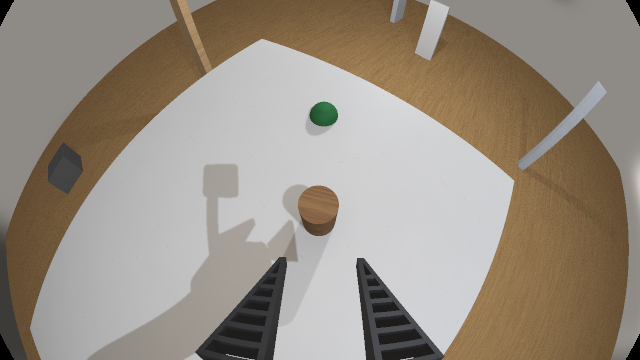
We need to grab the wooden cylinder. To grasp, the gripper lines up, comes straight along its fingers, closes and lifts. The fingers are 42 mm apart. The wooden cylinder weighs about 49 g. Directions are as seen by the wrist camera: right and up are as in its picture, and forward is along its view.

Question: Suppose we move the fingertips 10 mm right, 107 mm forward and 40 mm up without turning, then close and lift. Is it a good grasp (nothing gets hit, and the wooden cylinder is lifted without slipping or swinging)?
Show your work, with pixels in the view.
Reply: Open fingertips: (310, 188) and (349, 189)
Their height above the table: 57 mm
Way in: a finger hits the wooden cylinder at (309, 196).
Answer: No.
